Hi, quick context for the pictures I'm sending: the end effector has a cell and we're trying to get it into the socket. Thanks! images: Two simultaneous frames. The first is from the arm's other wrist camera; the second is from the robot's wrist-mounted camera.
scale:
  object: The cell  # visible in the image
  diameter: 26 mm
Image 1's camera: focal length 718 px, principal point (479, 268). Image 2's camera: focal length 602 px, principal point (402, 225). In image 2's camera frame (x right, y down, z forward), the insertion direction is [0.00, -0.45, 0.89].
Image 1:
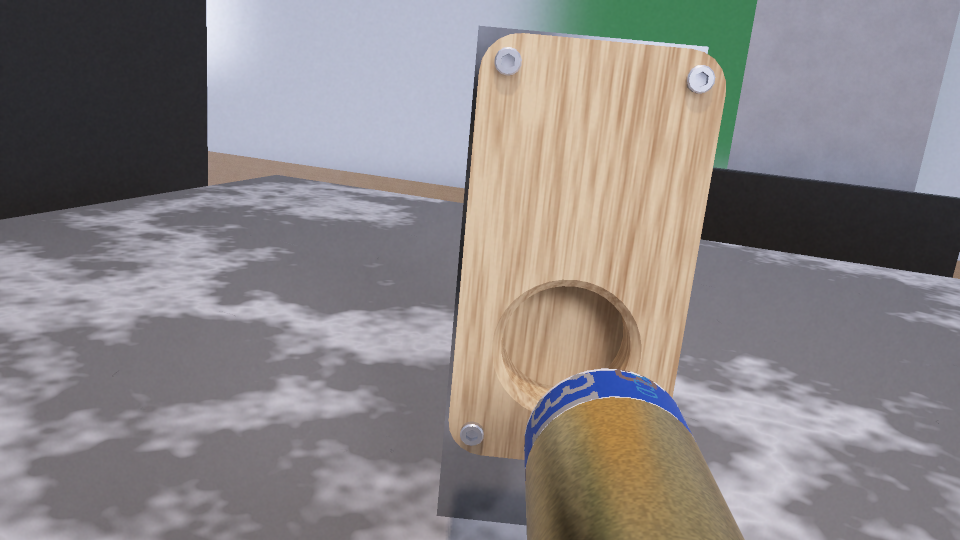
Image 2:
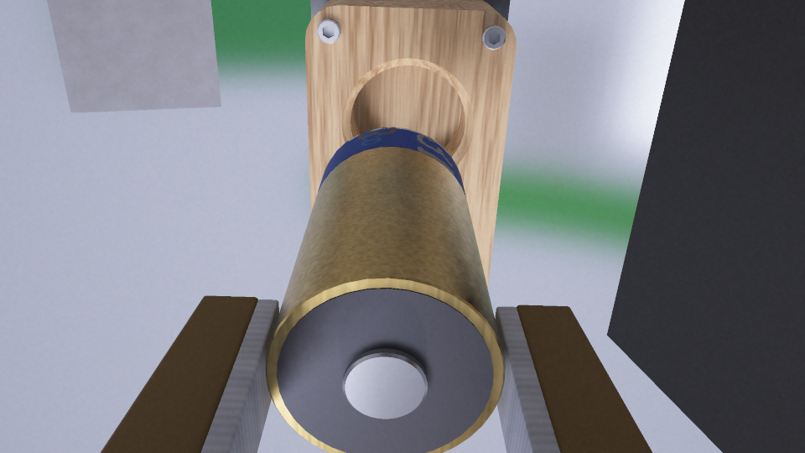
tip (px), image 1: (604, 442)
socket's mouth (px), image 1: (566, 351)
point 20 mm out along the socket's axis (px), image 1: (573, 390)
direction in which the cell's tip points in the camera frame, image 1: [0.05, -0.26, 0.96]
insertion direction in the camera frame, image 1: [0.05, -0.26, 0.97]
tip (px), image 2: (392, 195)
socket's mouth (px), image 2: (408, 125)
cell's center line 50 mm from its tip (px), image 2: (385, 380)
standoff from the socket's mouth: 40.7 mm
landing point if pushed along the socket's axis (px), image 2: (394, 128)
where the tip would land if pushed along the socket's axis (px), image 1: (581, 349)
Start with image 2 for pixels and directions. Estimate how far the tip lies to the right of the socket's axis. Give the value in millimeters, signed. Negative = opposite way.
-3.3
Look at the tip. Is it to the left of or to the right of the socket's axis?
left
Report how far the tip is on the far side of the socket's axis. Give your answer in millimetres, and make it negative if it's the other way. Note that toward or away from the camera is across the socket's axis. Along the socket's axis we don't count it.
0.5
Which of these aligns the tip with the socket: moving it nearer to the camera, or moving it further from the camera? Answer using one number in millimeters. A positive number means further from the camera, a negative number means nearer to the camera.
-0.5
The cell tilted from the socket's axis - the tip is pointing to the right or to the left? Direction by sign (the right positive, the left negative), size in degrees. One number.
0
